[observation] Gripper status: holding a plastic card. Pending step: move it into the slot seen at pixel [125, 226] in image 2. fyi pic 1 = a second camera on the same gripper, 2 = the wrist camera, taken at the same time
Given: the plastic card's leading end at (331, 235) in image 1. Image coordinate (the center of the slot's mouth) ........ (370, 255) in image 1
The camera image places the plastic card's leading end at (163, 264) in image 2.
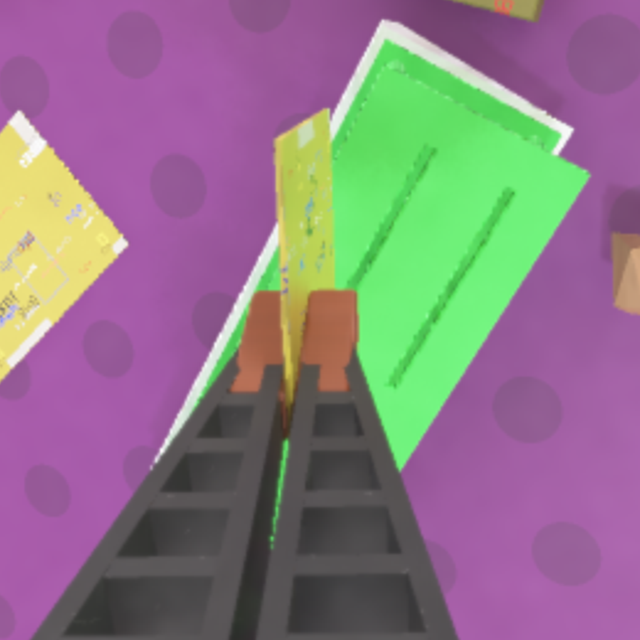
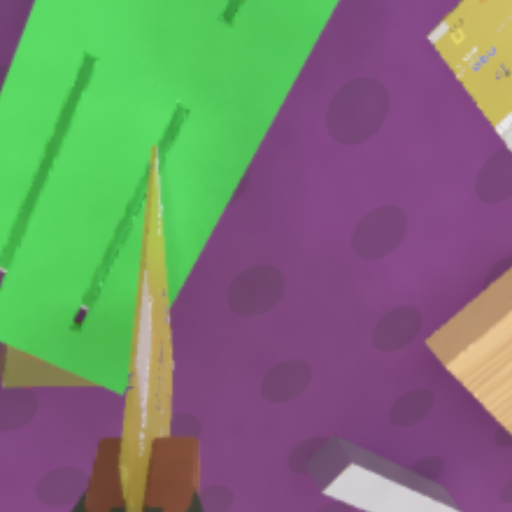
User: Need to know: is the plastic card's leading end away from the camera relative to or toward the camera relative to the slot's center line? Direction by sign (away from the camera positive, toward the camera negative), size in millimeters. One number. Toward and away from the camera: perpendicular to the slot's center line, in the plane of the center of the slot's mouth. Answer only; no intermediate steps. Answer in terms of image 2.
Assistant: 4.6
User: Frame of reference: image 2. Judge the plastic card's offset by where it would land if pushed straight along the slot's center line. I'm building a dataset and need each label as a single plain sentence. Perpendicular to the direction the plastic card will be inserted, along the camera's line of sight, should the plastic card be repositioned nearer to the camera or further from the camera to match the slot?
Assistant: It should be repositioned nearer to the camera.
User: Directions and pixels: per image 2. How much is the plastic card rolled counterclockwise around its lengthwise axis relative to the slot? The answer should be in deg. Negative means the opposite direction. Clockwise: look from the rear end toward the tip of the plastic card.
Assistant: 29
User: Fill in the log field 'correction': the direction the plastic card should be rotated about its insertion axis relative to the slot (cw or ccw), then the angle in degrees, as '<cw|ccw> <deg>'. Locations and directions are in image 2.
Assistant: cw 29
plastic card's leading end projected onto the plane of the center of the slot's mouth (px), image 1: (333, 227)
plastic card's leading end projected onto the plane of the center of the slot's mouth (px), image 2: (164, 255)
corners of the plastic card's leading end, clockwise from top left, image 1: (325, 115), (329, 114), (337, 349), (333, 349)
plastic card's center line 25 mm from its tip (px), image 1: (323, 258)
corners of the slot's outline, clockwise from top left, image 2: (177, 106), (187, 111), (79, 330), (71, 326)
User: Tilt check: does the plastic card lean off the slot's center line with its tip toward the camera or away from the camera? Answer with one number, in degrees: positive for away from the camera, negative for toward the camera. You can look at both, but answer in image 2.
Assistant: -10
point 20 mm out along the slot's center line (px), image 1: (368, 291)
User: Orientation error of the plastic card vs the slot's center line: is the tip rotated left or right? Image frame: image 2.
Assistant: left
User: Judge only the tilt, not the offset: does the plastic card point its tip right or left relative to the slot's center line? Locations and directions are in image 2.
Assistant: left
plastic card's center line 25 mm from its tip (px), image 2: (158, 337)
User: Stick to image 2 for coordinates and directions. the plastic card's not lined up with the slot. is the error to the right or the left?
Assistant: to the right
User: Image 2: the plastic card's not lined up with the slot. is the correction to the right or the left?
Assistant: to the left
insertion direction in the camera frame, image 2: [0.01, -0.56, 0.83]
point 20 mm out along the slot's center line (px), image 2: (116, 263)
